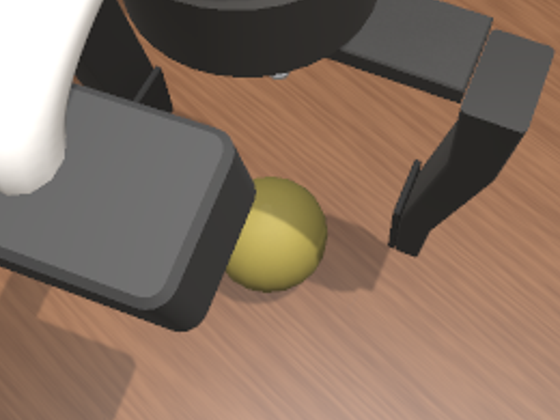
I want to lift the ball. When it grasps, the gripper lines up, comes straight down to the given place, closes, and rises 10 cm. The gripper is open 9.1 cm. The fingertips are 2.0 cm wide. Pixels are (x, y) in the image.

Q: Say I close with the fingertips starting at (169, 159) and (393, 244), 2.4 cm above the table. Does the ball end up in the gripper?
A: Yes.
